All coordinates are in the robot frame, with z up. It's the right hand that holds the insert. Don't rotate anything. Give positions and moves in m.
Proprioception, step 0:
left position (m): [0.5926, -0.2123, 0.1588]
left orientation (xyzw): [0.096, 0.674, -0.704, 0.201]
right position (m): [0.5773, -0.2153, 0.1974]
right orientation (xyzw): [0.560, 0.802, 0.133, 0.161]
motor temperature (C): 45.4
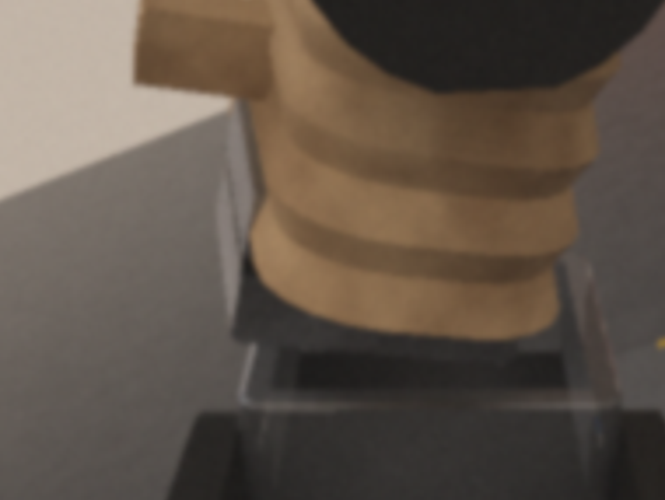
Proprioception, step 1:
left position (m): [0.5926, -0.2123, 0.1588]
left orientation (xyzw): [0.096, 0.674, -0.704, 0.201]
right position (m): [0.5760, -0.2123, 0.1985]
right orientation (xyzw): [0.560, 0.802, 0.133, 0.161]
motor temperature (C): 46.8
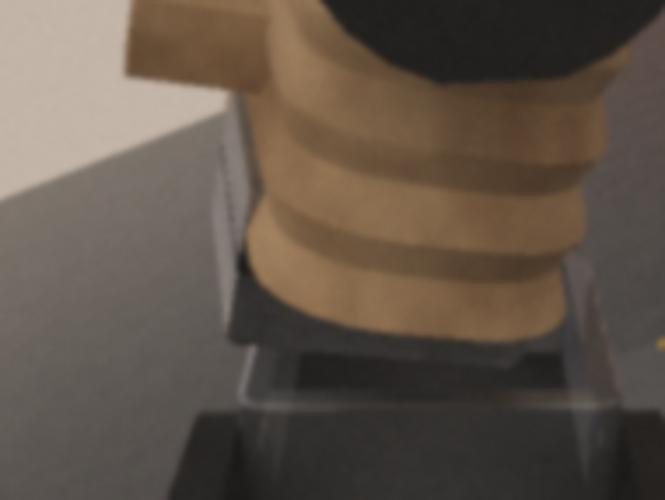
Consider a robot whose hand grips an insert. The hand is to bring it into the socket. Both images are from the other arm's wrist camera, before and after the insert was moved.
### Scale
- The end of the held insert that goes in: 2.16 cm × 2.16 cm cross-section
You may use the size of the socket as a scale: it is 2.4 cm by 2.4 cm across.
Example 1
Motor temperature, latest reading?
46.8 C
